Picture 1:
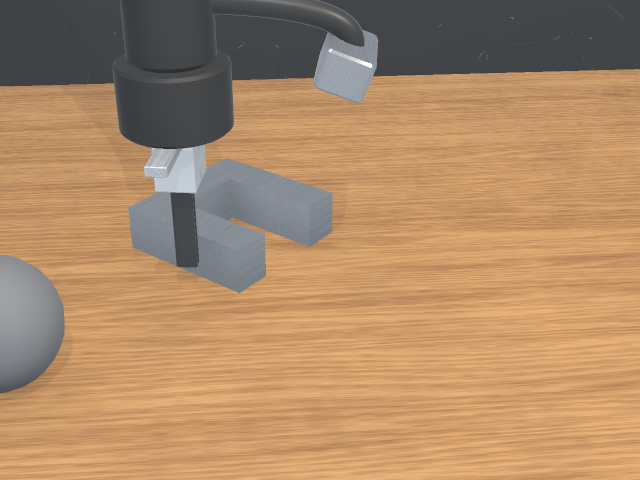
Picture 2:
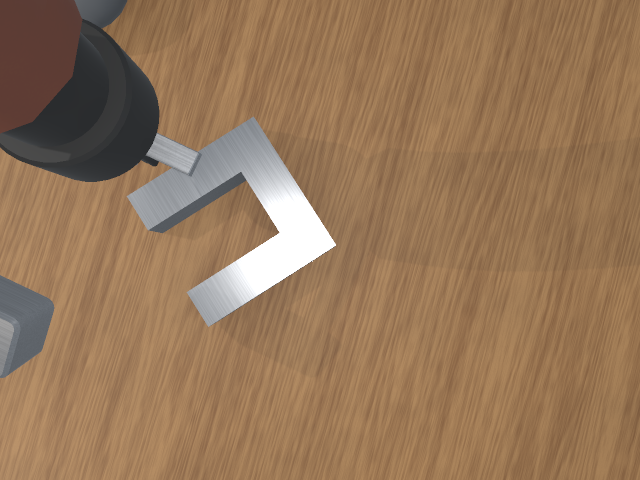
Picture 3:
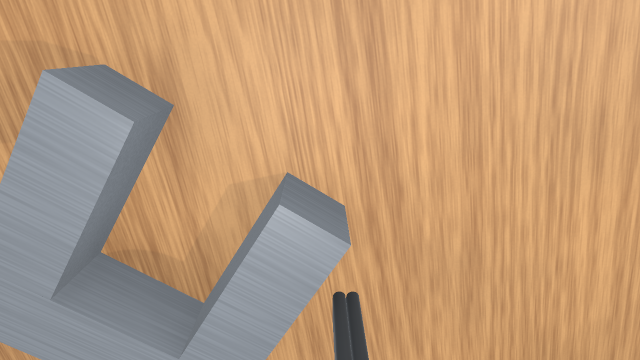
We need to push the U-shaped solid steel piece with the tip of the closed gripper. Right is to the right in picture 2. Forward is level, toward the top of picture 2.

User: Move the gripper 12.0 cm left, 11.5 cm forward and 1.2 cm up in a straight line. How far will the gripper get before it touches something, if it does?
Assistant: All the way
